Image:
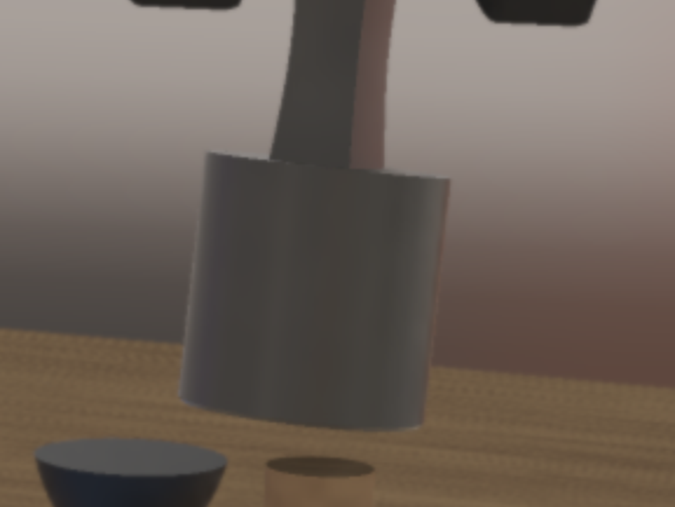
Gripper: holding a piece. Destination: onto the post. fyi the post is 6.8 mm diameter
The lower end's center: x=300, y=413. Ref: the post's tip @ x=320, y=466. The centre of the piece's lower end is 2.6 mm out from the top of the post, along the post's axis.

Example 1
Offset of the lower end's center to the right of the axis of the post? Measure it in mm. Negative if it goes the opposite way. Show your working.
Lower end at x=300, y=413, post at x=320, y=466
Gap along the axis ≈ 2.6 mm
Pushed straight on, it lands at x=298, y=453
Its miss has a component of 22.3 px left
Scale that way ≈ 16.01 px/mm
Offset = 22.3 / 16.01 = 1.4 mm
So: -1.4
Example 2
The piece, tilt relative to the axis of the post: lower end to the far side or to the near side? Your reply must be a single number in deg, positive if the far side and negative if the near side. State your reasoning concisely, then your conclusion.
Lower end at x=300, y=413
20 mm back along its center line: x=335, y=97
If it were straight, that would be at x=314, y=96
The difference has a component of 1.6 px to the far side
At about 1.19 px/mm, that's 1.6 / 1.19 = 1.3 mm
Its upper end leans asin(1.3 / 20) = 4° that way, so its lower end points to the near side
So: -4
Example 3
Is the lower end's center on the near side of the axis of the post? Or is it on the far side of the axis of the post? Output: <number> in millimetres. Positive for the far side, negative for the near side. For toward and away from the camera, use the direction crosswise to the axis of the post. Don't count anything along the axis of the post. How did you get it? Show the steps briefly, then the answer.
Lower end at x=300, y=413, post at x=320, y=466
Gap along the axis ≈ 2.6 mm
Pushed straight on, it lands at x=298, y=453
Its miss has a component of 12.1 px to the far side
Scale that way ≈ 2.99 px/mm
Offset = 12.1 / 2.99 = 4.0 mm
So: 4.0
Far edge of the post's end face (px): x=320, y=456
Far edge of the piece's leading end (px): x=300, y=400
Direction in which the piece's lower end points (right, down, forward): [-0.11, 0.99, 0.00]
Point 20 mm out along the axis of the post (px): x=335, y=144
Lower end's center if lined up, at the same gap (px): x=322, y=425
